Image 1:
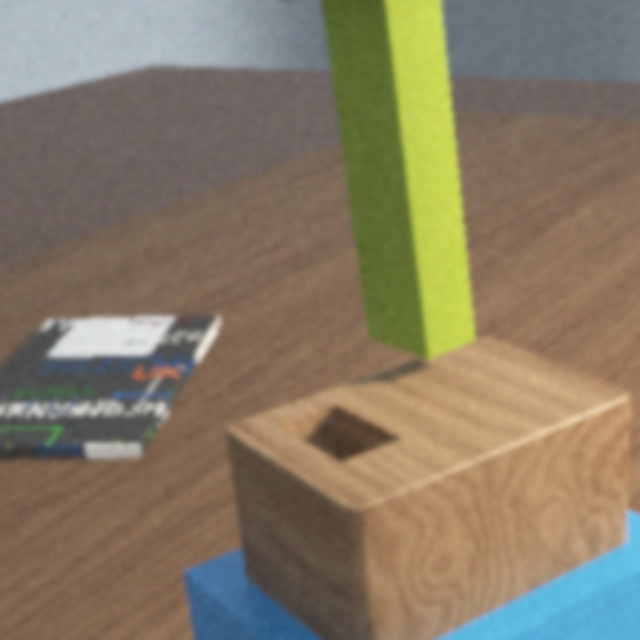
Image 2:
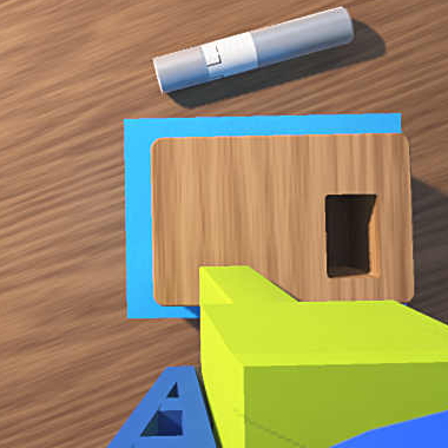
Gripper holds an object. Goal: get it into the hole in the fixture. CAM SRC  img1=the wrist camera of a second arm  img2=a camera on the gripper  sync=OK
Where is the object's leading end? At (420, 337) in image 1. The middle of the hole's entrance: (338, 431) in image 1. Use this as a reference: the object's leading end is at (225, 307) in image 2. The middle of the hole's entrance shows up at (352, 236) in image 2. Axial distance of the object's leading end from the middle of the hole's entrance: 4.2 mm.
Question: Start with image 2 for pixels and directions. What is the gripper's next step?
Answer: Tilt the object's tail end 3° left, pivoting on its tip. Move the object 31 mm right and 17 mm up in the image. Then slide it straight in.
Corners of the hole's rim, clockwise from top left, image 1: (277, 424), (335, 403), (402, 438), (341, 462)
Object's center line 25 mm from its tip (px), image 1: (405, 217)
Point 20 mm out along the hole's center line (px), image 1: (329, 325)
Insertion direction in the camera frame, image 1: [0.07, 0.91, 0.41]
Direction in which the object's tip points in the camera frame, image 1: [0.13, 0.90, 0.41]
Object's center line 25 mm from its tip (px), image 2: (243, 330)
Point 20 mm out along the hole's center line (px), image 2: (376, 241)
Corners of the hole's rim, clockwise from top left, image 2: (324, 194), (378, 193), (380, 278), (327, 278)
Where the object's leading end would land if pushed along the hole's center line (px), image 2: (224, 305)
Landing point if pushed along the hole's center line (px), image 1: (421, 357)
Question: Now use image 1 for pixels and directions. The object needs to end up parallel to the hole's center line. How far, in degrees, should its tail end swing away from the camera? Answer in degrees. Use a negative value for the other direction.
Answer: 0
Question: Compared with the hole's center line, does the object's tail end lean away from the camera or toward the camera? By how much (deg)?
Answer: 0°
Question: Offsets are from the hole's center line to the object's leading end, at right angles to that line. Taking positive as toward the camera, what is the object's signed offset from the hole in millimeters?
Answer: -32 mm
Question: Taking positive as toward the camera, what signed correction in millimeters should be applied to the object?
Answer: +32 mm
